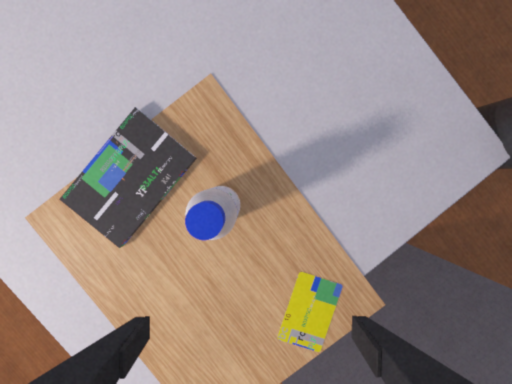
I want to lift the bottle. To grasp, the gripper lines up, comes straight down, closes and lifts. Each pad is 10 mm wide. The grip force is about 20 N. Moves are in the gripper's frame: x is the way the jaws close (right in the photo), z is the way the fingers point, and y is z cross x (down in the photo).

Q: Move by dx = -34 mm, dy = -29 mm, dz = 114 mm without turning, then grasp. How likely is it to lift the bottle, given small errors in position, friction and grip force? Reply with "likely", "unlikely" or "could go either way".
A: likely

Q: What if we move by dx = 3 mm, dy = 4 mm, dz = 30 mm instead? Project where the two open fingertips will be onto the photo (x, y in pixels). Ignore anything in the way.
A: (176, 304) and (338, 304)

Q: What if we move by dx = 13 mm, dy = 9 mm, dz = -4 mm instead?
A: (179, 351) and (385, 350)

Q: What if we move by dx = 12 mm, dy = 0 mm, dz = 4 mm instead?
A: (179, 322) and (374, 321)

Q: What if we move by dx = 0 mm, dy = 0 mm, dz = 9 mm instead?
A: (157, 316) and (344, 316)

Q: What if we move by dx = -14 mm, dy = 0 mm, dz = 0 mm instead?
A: (116, 327) and (318, 326)

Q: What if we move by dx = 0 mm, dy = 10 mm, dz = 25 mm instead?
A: (167, 321) and (334, 320)

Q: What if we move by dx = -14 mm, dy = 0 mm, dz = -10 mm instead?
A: (105, 339) and (324, 338)

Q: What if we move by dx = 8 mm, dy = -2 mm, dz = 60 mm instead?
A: (195, 275) and (332, 275)
